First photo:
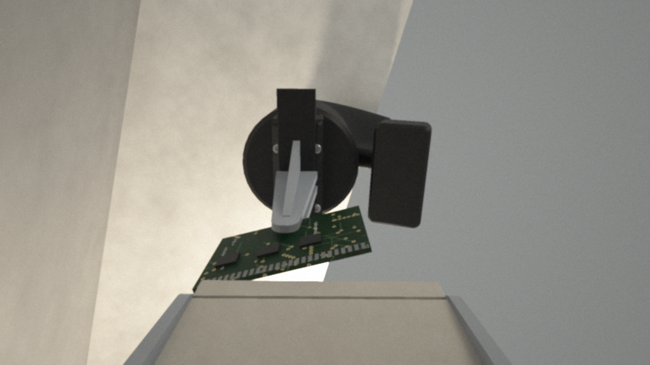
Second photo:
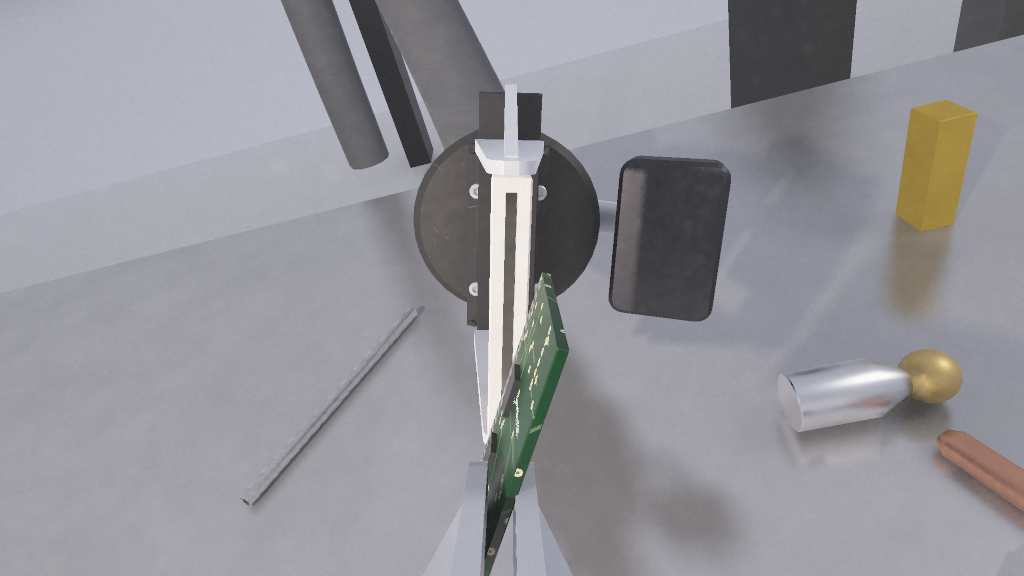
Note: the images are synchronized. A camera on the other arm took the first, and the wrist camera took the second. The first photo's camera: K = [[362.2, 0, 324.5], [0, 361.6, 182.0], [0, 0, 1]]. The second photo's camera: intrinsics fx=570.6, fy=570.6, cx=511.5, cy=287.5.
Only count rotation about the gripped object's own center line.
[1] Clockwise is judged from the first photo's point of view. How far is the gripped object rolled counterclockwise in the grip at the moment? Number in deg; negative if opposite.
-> 15
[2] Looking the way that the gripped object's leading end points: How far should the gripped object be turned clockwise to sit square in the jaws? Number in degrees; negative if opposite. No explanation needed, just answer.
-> -15
